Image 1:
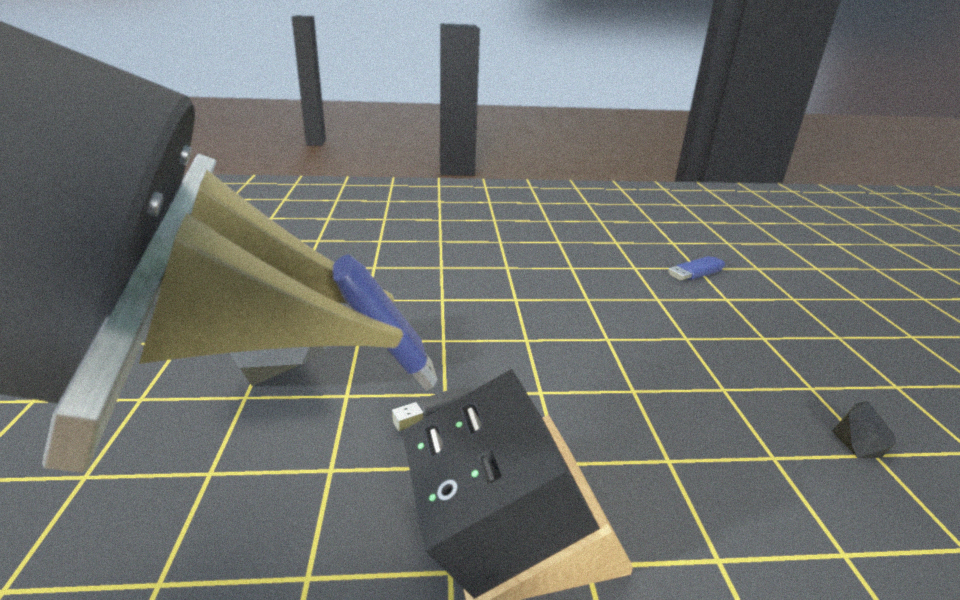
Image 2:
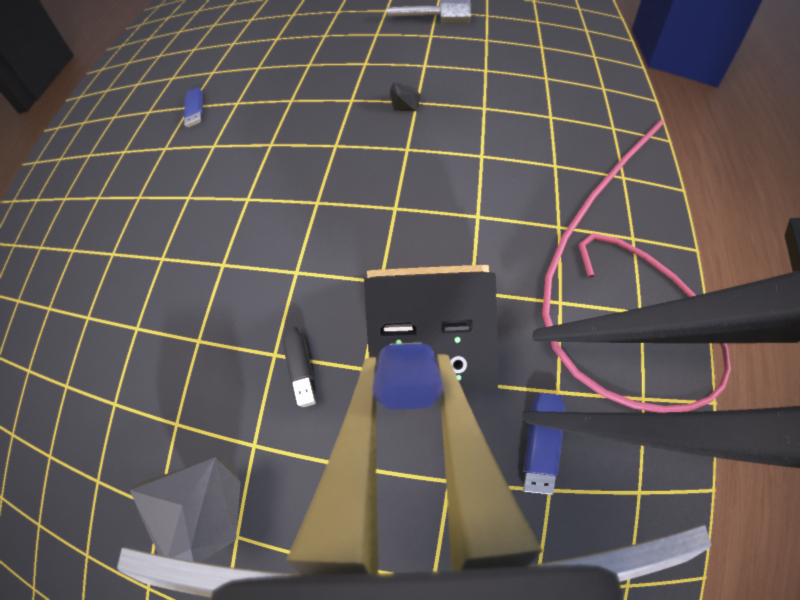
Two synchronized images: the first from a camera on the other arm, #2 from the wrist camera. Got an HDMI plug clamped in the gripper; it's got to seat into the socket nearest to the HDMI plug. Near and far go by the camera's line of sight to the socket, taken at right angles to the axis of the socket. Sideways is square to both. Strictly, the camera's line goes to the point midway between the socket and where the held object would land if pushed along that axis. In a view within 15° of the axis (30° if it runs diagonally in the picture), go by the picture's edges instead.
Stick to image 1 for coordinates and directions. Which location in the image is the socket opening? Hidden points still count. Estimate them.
(472, 417)
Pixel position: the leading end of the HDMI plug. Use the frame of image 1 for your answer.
(428, 373)
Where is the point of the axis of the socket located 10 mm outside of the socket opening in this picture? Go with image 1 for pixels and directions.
(459, 399)
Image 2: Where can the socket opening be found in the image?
(398, 329)
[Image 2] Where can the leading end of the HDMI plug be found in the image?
(406, 349)
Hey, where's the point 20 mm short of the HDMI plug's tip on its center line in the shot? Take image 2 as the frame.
(406, 365)
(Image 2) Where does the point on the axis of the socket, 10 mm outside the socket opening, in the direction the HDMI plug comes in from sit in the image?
(396, 333)
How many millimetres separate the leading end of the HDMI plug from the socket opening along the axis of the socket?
29.3 mm
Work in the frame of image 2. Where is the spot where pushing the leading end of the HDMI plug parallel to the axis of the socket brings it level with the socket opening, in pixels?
(408, 334)
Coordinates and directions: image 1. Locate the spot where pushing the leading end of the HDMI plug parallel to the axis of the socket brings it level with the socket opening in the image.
(469, 428)
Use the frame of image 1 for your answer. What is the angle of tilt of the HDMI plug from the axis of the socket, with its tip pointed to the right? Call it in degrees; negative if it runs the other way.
2
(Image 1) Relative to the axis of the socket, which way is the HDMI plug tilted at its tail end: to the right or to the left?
Left
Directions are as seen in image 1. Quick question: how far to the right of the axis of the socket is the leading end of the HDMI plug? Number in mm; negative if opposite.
-3.1
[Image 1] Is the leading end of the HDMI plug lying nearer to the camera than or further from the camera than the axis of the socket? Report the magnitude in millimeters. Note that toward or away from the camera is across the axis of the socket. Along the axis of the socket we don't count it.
3.5 mm nearer
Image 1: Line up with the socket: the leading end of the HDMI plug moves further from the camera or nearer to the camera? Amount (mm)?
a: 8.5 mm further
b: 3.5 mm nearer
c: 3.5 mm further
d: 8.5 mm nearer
c
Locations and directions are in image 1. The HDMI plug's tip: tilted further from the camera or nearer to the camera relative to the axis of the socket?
Further
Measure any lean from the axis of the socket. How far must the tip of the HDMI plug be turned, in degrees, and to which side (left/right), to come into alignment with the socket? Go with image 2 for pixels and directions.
2 degrees, right
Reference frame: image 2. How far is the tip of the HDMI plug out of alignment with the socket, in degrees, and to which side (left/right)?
2 degrees, left
